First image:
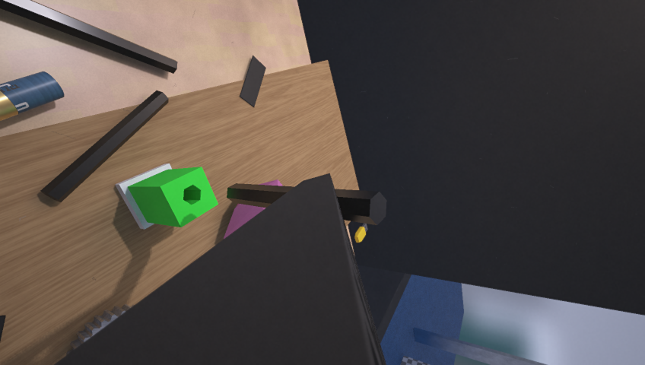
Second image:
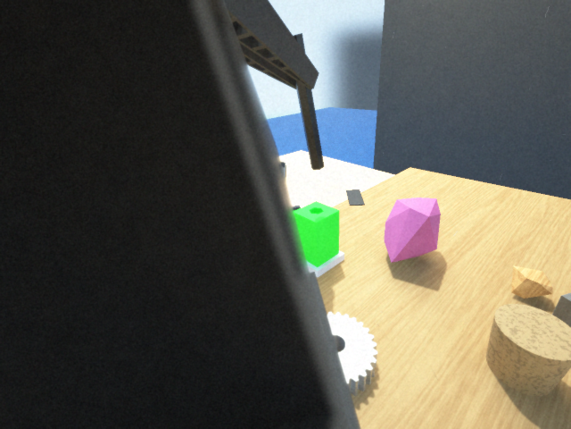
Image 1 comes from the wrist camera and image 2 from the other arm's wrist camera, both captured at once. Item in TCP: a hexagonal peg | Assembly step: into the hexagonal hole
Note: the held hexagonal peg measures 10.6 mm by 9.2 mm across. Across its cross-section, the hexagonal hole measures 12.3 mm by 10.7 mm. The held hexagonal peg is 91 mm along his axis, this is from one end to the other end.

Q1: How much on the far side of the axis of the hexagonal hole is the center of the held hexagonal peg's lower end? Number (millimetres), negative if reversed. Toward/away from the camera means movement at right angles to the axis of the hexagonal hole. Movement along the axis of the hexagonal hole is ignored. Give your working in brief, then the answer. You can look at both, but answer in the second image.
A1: The second image: tip at [317, 167], hexagonal hole at [316, 210]
The first image: tip at [235, 193], hexagonal hole at [192, 194]
Let g be the gap along the axis, d the offset away from the second image's camera, and s the offset to the right in the second image
s ≈ 2.1 mm
In the second image it looks 33.8 mm out along the axis: 0.89 g + 0.46 d = 33.8
In the first image it looks -1.5 mm across the axis (down is positive): -0.96 d + 0.28 s = -1.5
Solving: g = 36.9 mm, d = 2.2 mm
Answer: 2.2
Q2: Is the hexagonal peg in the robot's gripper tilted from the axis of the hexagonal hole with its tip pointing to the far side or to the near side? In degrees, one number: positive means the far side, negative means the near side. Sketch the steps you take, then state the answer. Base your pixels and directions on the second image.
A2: If it were straight, the hexagonal peg would be seen about 72° from end-on
It's seen about 66° from end-on
Its tail end leans 72 - 66 = 6° to the near side, so its tip points to the far side
Answer: 6
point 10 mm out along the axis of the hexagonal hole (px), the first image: [201, 195]
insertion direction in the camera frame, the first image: [-0.82, 0.01, 0.57]
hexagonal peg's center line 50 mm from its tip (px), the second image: [306, 101]
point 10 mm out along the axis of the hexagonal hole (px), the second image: [315, 199]
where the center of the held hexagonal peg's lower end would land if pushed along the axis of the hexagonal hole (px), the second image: [318, 209]
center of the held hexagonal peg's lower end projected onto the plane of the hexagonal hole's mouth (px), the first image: [196, 192]
